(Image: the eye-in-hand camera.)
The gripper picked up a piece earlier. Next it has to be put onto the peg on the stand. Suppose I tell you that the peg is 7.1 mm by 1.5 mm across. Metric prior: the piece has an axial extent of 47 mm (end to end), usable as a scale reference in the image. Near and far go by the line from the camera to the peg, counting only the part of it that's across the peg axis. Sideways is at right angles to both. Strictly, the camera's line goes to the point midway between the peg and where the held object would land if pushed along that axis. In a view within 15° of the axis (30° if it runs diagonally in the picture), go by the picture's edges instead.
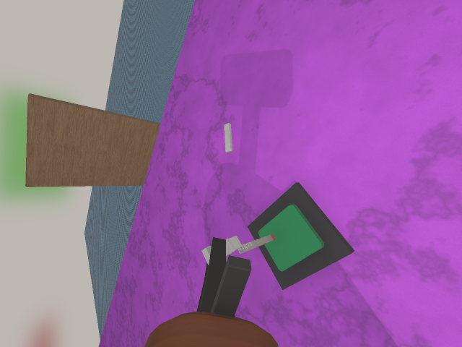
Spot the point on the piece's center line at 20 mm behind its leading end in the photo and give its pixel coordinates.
(226, 247)

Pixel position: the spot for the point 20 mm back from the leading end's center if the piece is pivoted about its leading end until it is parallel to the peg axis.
(222, 247)

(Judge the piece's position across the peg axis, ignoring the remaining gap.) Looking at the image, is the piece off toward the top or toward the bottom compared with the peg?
It's off toward the top of the image.

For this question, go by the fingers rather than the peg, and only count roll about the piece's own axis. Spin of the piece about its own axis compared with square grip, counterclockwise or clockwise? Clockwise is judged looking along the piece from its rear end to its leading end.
clockwise

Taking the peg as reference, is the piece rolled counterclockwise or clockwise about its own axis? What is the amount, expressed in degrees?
Hard to tell from this view: probably between 6 degrees clockwise and 24 degrees counterclockwise. A closer look or another angle would help.

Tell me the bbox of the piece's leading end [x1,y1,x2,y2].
[232, 235, 242, 248]

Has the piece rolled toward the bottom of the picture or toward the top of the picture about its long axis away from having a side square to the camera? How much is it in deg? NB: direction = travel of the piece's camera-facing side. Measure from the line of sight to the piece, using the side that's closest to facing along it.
Hard to tell from this view: probably between 19 degrees up and 11 degrees down. A closer look or another angle would help.

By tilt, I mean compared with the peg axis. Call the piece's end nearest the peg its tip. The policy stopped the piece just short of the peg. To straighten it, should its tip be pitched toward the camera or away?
Its tip should be pitched toward the camera.

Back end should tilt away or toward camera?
away

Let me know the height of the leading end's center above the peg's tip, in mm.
1.3

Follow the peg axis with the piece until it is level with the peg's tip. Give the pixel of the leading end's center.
(238, 241)
